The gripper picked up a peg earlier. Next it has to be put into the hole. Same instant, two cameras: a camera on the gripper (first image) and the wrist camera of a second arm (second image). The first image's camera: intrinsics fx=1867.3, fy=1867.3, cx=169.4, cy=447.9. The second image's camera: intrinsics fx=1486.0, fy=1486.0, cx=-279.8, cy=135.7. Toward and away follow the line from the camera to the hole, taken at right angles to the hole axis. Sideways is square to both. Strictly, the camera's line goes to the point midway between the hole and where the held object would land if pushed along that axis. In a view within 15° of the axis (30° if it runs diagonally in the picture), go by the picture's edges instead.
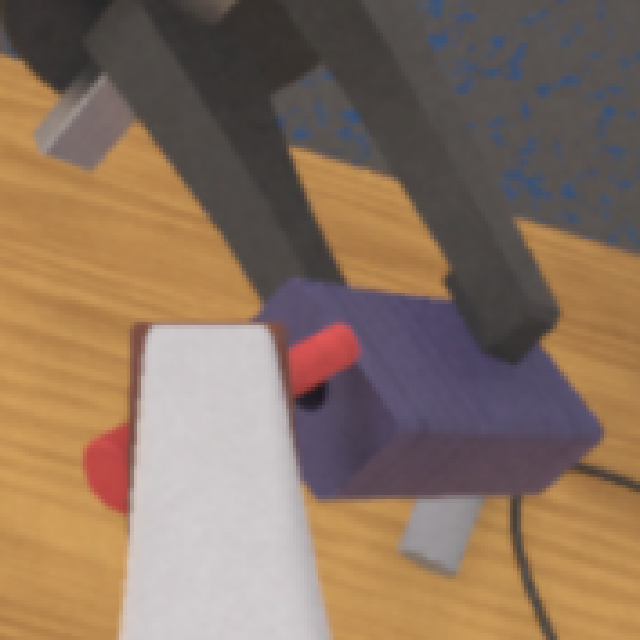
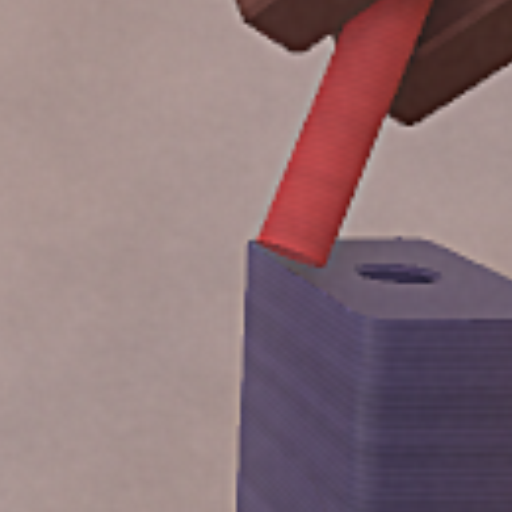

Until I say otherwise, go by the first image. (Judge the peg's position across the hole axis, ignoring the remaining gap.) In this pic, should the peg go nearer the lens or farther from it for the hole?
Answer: Farther
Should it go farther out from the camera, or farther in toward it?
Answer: Farther out from the camera, 5 mm.
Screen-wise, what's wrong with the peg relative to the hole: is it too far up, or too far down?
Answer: It's too far up on the screen.
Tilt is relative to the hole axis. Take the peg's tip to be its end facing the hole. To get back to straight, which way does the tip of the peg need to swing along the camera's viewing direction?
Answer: Away from the camera
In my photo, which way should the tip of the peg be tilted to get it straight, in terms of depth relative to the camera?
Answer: Away from the camera
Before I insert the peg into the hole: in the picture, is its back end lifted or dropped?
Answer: Dropped
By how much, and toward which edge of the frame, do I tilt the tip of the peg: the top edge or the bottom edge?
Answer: 25° toward the bottom edge
